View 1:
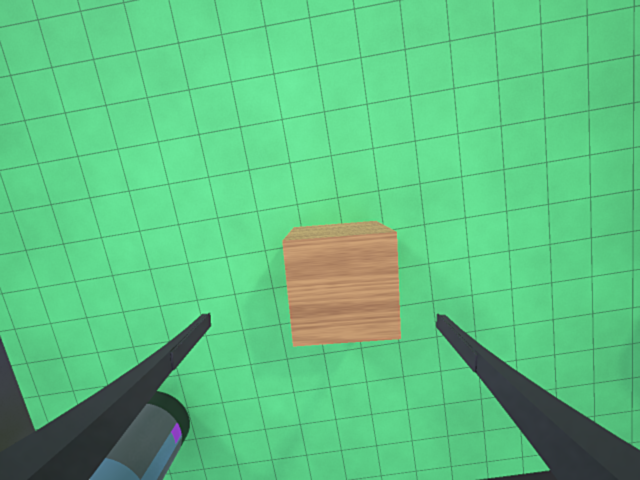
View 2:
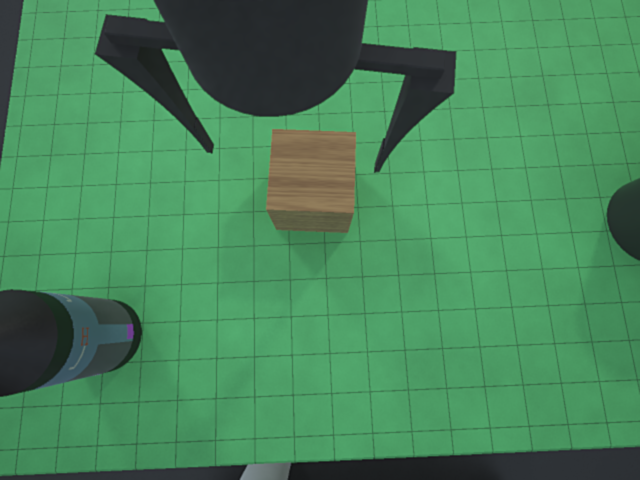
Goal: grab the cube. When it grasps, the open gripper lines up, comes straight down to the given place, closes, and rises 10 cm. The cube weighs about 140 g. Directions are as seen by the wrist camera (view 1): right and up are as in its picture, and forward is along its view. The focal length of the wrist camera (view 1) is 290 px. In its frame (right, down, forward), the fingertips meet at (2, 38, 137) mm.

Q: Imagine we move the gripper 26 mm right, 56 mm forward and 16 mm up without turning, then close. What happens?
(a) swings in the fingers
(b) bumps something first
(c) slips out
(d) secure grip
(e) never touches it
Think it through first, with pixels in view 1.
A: Open fingertips: (281, 271) and (440, 272)
Their height above the table: 31 mm
Way in: clear.
The fingers overlap it by 32 mm from their tips.
Width at the pads: 61 mm
Once gripped, the pads press on it head-on.
Weight: about 140 g
Center of mass: (340, 275), 2 mm horizontally from the middle of where it's gripped
The pads can hold that.
Answer: d
